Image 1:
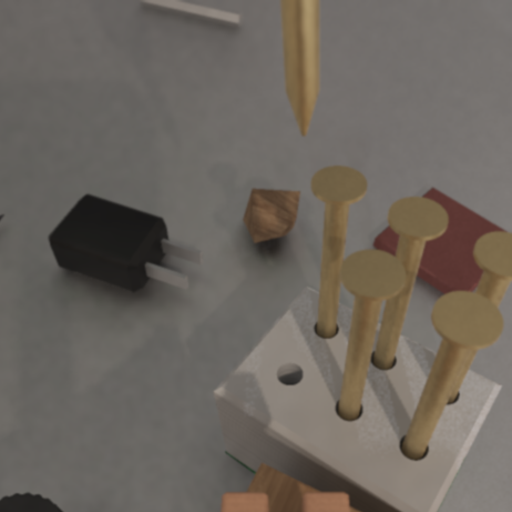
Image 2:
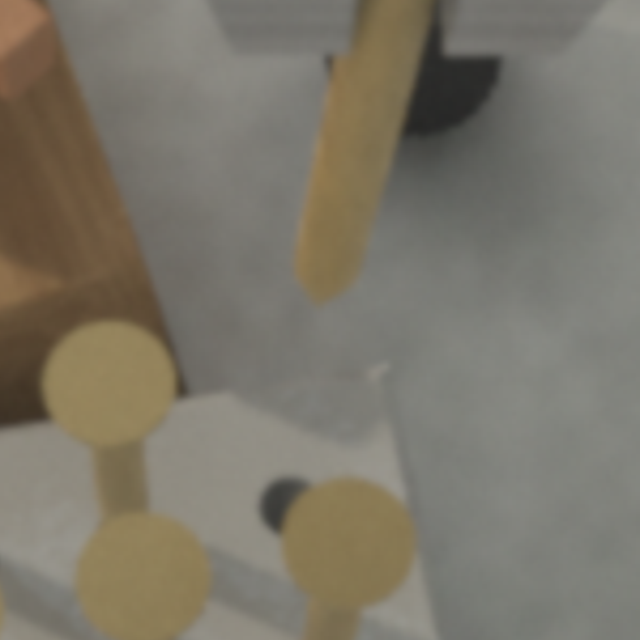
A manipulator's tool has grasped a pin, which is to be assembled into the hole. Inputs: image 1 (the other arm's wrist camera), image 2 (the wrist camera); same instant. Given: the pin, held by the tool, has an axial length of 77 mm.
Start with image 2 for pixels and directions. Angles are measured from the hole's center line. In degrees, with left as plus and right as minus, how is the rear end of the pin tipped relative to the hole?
-3°
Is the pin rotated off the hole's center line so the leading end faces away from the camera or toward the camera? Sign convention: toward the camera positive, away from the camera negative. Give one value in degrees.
1
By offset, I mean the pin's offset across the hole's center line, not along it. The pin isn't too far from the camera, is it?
No, it isn't.
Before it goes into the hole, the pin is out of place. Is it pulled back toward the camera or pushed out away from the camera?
Pulled back
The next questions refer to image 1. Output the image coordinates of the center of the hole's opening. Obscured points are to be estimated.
(290, 374)
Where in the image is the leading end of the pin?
(303, 134)
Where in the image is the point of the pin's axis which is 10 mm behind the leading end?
(302, 75)
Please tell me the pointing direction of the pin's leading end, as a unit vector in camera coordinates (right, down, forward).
[0.05, 0.63, 0.77]
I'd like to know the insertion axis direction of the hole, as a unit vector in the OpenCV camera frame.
[0.01, 0.62, 0.79]
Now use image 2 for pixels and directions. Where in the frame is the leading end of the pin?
(318, 302)
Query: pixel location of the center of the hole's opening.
(290, 507)
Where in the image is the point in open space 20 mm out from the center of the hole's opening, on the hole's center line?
(297, 451)
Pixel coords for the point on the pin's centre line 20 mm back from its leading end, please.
(342, 200)
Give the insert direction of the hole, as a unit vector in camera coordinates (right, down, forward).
[0.00, 0.38, 0.93]
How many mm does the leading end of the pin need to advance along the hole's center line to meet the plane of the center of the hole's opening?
70 mm
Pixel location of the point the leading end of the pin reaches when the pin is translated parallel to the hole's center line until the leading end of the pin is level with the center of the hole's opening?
(290, 535)
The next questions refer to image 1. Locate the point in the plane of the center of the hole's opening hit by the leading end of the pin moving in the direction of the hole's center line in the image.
(298, 367)
